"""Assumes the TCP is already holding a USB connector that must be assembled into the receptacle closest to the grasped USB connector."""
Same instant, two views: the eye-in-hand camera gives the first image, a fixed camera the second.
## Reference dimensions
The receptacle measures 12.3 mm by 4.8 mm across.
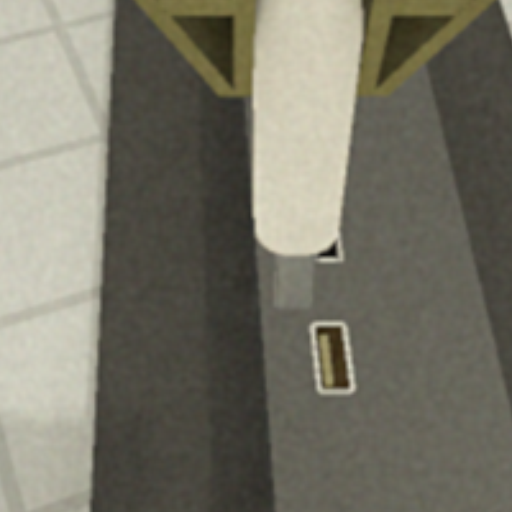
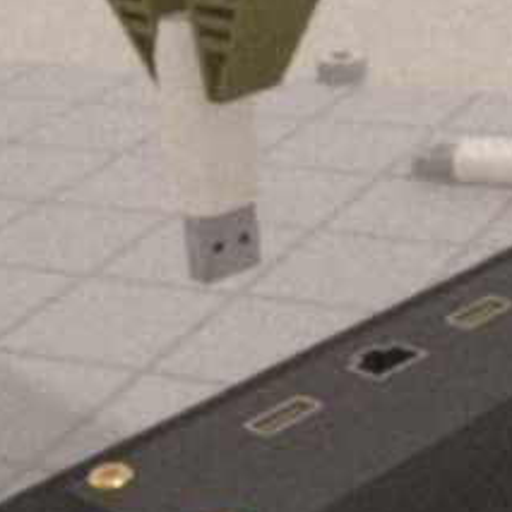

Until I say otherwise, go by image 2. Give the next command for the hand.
Swing the USB connector's tail end 3° toward the camera, pivoting on its leading end. Turn it 2° counterclockwise, as seen from its tail end. Shift the USB connector 7 mm right and 5 mm toward the camera. Then push it straight in.
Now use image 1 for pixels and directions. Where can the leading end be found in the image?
(291, 272)
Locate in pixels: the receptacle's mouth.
(332, 357)
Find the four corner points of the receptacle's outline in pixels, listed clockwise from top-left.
(313, 325), (342, 324), (351, 389), (321, 391)
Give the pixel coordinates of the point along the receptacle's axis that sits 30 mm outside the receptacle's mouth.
(358, 233)
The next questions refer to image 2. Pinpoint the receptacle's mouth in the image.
(283, 415)
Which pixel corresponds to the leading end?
(226, 272)
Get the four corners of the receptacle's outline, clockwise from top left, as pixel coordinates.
(247, 425), (299, 398), (319, 405), (266, 433)
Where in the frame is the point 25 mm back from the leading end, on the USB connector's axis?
(210, 126)
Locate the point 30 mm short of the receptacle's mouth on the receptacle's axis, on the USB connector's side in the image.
(267, 252)
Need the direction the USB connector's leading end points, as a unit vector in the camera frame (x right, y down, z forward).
[0.07, 0.93, 0.36]
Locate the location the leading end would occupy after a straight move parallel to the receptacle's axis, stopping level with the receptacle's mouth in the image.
(240, 406)
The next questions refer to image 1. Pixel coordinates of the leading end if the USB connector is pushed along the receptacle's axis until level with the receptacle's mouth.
(280, 370)
